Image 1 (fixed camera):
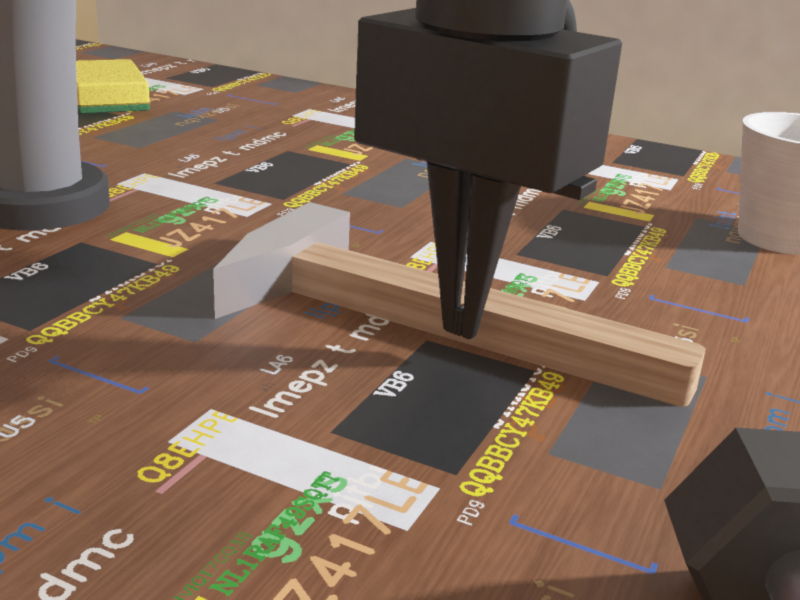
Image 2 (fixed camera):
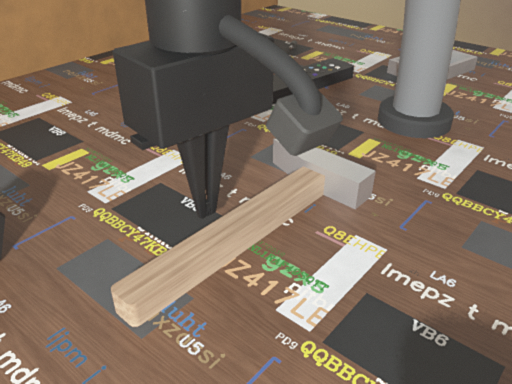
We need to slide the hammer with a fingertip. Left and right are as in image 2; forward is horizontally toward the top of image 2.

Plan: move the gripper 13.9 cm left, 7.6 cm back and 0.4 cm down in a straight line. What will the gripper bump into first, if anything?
Nothing
